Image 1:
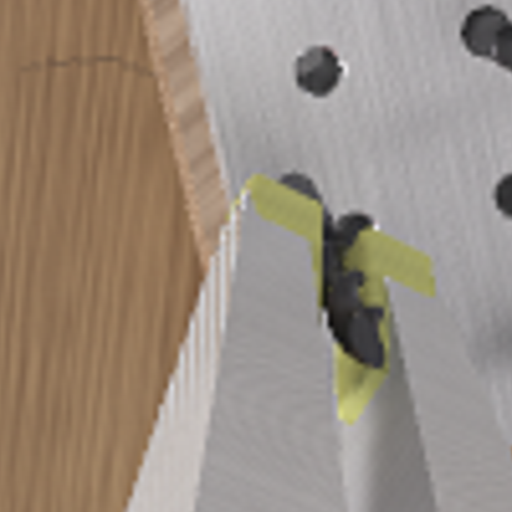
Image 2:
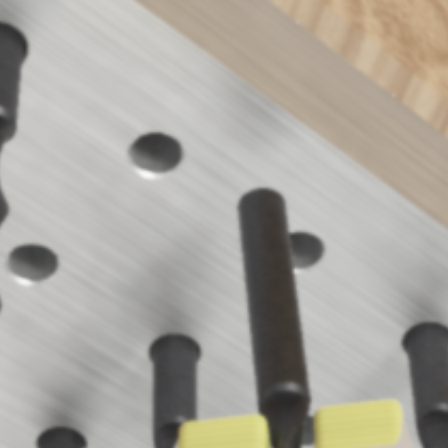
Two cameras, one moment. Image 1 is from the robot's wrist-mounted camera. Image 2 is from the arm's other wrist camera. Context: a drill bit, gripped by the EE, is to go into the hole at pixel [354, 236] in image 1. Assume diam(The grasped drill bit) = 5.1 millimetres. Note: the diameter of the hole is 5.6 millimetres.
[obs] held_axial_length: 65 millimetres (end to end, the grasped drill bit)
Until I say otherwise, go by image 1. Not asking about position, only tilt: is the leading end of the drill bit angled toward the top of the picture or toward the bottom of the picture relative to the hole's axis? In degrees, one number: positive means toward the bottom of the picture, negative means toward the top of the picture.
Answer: 1.4
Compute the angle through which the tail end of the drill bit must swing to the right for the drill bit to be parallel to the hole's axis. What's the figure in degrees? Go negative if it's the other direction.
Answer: 2.2
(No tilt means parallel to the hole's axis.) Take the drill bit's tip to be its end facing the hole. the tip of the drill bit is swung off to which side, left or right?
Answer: right
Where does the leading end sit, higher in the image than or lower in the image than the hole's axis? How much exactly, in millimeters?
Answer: 7.2 mm higher
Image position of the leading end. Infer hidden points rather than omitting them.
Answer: [294, 193]
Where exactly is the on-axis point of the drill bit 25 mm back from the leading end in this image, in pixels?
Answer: [317, 239]
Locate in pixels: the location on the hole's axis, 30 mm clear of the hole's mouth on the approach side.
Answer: [400, 302]
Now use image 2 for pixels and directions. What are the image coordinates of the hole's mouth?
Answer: [156, 155]
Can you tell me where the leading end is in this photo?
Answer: [261, 203]
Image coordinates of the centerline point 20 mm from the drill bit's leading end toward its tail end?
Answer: [276, 337]
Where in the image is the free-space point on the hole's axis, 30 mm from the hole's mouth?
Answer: [154, 356]
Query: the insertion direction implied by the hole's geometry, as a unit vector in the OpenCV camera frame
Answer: [-0.05, -0.72, 0.69]
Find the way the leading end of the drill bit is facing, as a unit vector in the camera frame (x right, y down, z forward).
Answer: [-0.10, -0.72, 0.69]
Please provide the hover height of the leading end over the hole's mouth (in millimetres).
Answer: 6.8
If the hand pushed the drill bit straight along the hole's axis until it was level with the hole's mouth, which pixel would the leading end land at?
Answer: [259, 161]
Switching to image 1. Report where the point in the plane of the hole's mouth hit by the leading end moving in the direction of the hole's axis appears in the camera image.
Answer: [286, 181]
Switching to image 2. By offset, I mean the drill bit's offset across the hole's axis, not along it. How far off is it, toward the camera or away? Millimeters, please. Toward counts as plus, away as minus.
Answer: -1.0 mm
